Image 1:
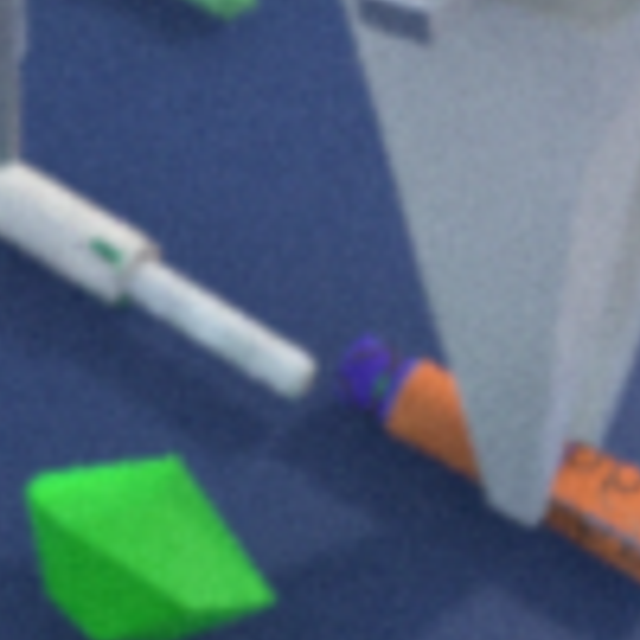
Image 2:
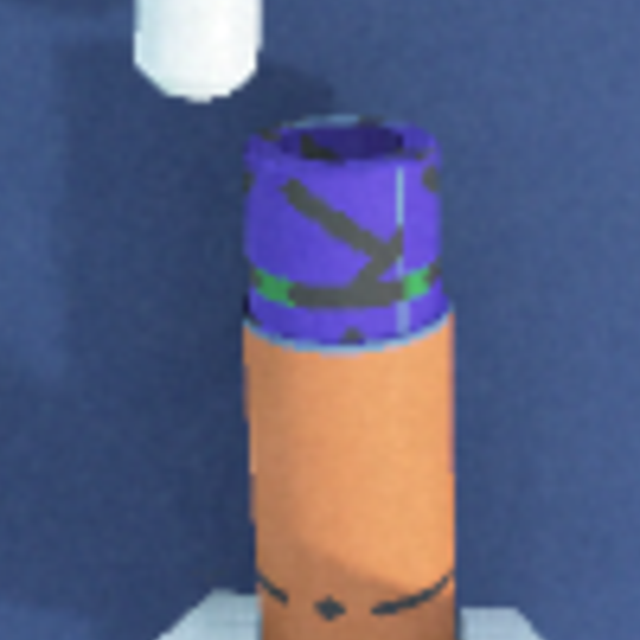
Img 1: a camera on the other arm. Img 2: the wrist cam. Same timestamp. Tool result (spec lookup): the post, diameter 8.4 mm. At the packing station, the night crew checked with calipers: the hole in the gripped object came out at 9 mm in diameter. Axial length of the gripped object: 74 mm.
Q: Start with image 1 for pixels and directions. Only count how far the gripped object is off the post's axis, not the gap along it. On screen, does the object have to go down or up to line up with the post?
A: Down
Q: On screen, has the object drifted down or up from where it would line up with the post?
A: Up
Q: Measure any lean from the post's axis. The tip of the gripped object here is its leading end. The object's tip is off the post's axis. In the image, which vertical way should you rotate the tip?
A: Up
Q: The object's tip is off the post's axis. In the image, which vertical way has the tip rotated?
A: Down
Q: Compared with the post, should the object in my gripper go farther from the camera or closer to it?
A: It should go closer to the camera.
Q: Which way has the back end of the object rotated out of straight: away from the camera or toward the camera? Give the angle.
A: Away from the camera, 3°
